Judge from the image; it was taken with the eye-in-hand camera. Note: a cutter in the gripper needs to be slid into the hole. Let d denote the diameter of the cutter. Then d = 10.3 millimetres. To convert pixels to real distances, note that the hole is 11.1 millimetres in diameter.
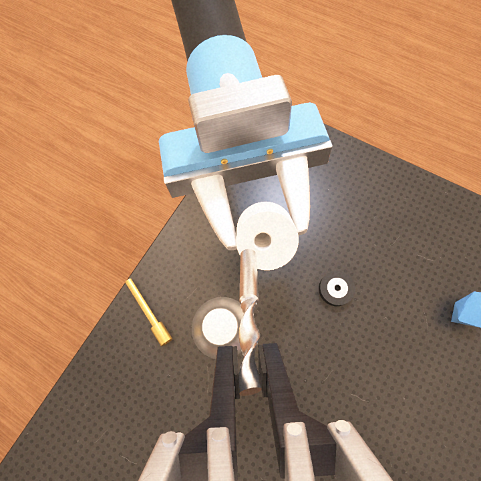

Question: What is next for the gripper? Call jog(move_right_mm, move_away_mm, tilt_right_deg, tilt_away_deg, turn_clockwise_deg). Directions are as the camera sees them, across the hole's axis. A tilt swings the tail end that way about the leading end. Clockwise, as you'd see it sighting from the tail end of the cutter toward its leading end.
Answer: jog(9.9, -5.0, 2, -17, 0)
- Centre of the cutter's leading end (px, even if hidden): (248, 254)
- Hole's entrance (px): (262, 241)
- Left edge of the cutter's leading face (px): (241, 254)
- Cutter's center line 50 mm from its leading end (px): (249, 313)
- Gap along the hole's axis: 0.79 cm
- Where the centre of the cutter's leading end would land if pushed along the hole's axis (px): (248, 250)
